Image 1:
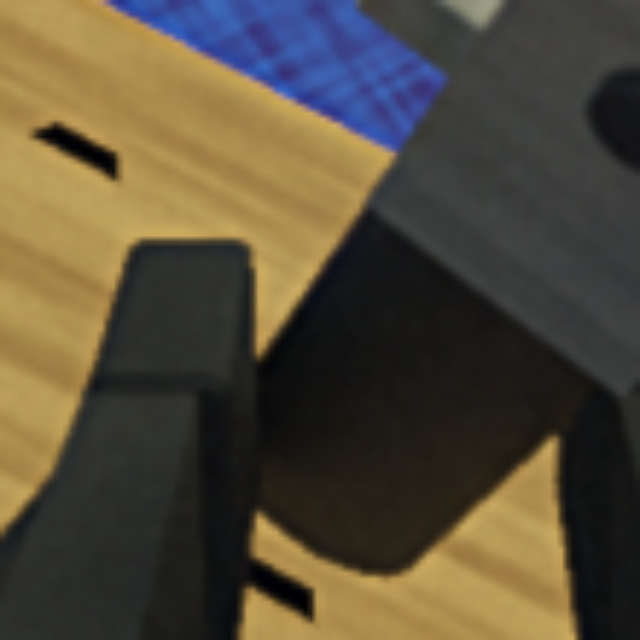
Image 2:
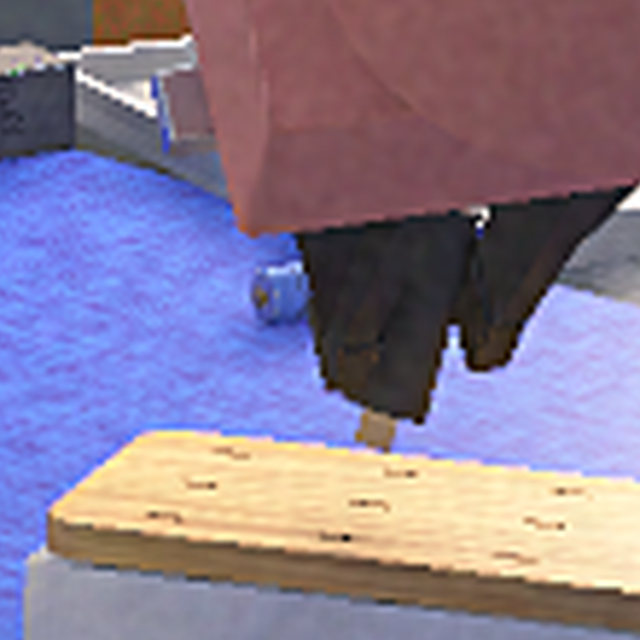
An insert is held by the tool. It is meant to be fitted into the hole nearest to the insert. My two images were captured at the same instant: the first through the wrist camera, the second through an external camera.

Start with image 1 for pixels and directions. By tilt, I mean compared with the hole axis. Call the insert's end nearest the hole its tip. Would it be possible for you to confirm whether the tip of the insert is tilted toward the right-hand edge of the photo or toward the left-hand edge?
It is tilted toward the left-hand edge.

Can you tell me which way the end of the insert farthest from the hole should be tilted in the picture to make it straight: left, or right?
Left

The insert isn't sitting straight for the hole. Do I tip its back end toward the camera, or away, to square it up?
Away

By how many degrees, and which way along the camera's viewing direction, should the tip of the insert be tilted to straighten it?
4° toward the camera

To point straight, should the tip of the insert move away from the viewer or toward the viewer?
toward
